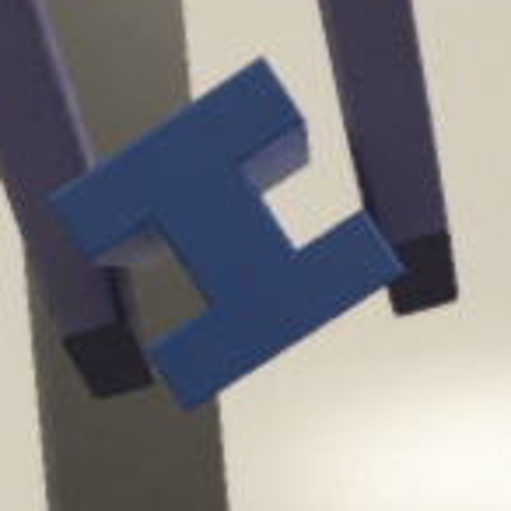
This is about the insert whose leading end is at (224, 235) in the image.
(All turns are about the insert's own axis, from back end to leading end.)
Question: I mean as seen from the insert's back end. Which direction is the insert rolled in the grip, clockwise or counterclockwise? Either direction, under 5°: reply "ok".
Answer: Clockwise
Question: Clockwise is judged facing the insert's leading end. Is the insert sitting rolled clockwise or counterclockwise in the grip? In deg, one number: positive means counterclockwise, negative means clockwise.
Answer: 17
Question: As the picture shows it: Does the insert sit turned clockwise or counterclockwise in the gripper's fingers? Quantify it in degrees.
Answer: Counterclockwise, 17°
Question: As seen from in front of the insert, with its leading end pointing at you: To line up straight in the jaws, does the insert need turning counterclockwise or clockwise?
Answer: Clockwise
